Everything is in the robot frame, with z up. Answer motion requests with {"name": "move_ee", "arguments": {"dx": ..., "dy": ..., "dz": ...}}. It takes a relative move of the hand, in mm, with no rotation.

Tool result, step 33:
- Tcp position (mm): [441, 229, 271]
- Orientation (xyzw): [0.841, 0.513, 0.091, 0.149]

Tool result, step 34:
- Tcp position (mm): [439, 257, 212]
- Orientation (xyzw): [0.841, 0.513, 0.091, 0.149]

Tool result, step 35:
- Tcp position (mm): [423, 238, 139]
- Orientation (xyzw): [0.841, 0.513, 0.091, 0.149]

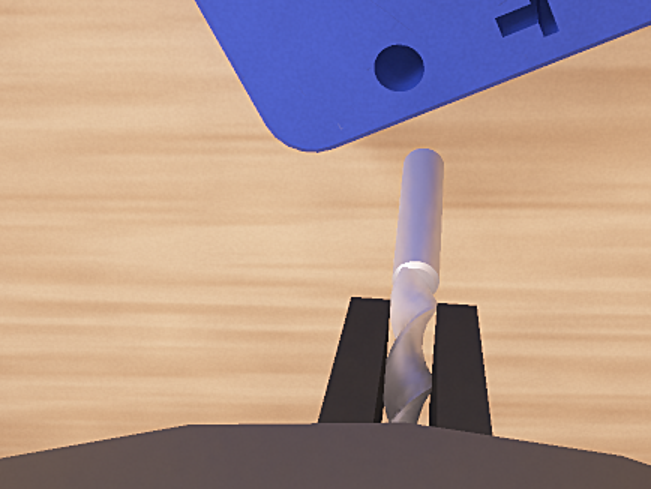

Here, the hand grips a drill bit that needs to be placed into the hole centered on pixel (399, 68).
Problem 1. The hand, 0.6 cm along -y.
{"name": "move_ee", "arguments": {"dx": 0, "dy": -6, "dz": 0}}
